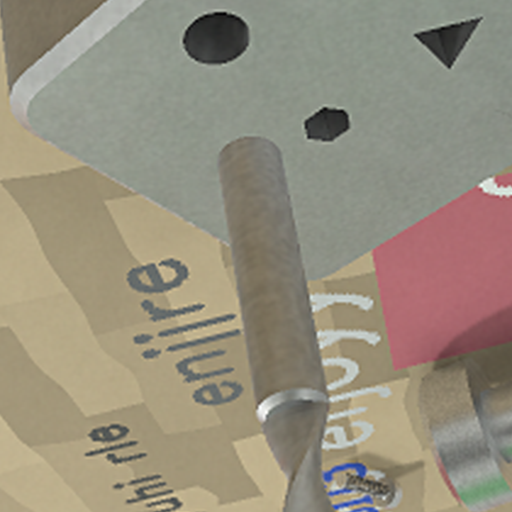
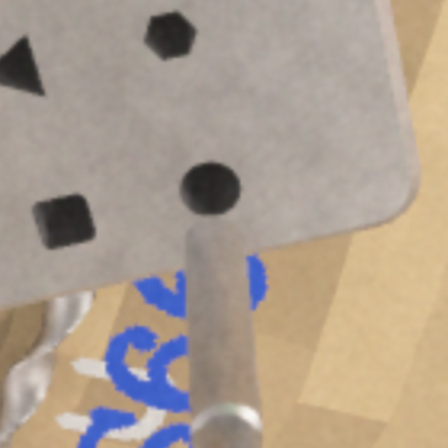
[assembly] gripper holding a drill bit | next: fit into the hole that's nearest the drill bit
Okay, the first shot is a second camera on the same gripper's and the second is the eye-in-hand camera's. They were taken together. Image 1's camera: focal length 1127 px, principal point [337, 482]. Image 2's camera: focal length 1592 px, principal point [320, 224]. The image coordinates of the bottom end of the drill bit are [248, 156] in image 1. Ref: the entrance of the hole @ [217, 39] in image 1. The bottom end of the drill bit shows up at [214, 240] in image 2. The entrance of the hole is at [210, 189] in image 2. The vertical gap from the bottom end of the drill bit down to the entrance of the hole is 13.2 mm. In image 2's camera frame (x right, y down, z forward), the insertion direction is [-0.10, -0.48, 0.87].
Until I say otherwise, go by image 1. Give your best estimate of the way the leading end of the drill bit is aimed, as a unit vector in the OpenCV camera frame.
[-0.17, -0.86, 0.48]
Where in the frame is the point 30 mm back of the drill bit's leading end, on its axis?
[298, 437]
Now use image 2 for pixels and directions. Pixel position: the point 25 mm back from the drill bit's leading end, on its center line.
[225, 411]
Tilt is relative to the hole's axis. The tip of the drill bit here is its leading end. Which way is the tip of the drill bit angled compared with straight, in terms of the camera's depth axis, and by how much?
Toward the camera, 5°
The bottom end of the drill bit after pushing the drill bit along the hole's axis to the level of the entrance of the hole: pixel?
[208, 177]
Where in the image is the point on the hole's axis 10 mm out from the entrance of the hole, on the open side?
[214, 236]
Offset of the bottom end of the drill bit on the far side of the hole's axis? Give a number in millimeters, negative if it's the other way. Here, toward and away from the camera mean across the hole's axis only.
-1
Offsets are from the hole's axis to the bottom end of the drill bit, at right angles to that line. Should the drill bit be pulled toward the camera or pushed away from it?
pushed
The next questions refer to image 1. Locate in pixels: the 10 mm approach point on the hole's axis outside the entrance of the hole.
[234, 121]
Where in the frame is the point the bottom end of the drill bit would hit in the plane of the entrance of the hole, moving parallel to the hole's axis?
[225, 47]
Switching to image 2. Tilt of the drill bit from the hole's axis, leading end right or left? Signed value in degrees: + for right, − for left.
1
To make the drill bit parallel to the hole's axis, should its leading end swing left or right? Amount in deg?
left, 1 degree
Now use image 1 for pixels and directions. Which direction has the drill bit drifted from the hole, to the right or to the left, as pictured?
It has drifted to the right.
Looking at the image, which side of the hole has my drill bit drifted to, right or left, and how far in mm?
Right, 1 mm
